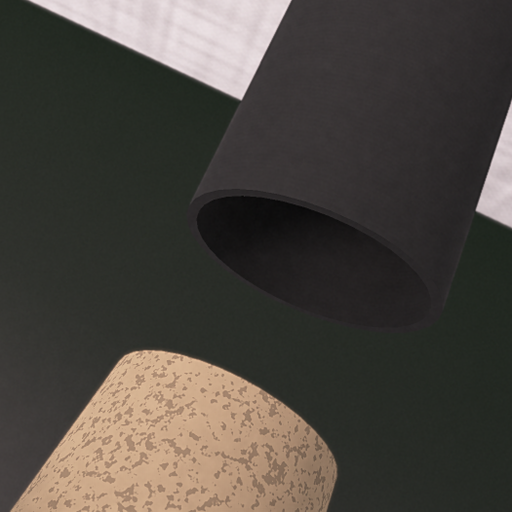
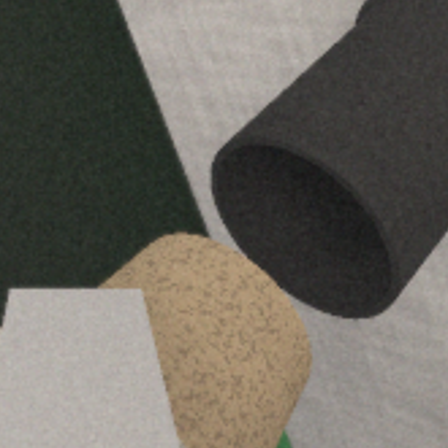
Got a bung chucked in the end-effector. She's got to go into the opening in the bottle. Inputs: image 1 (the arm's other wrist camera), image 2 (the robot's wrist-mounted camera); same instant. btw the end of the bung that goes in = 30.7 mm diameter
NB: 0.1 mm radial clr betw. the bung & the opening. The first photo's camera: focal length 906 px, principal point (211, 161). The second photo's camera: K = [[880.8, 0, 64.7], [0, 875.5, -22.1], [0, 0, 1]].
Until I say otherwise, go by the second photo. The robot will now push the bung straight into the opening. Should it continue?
Not yet. Swing the bung's back end 3 degrees left and 9 degrees to the far side, pivoting on its tip. Move the bung 4.2 mm to the far side. Then slide it straight in.
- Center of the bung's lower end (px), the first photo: (222, 424)
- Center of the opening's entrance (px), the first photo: (309, 266)
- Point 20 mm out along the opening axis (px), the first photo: (248, 414)
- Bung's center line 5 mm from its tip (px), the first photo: (202, 464)
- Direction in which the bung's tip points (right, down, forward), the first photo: [0.44, -0.70, 0.57]
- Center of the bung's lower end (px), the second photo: (219, 318)
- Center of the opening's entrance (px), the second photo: (297, 228)
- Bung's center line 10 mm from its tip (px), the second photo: (181, 367)
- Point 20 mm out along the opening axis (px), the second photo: (220, 312)
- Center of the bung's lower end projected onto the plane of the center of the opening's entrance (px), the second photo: (310, 219)
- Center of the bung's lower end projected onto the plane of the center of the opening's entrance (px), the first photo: (297, 248)
